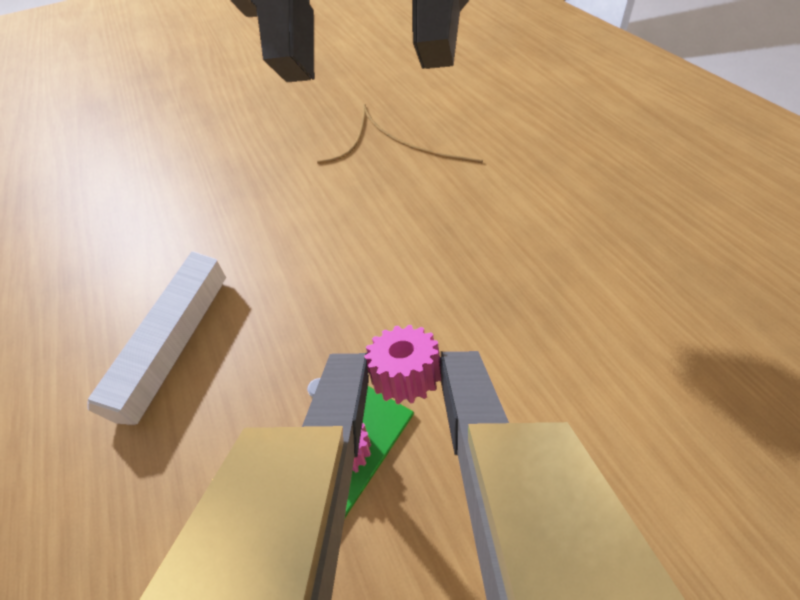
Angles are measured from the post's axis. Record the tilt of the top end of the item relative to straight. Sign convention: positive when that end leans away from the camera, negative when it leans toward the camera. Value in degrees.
14.5°
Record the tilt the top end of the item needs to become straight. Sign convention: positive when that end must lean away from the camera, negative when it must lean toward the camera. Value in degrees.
-14.5°
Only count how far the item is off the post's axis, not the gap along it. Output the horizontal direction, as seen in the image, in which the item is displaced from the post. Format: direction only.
right
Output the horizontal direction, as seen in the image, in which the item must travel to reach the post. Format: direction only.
left
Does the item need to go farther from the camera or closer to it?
Farther from the camera, by 10.9 mm.
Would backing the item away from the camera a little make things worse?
No
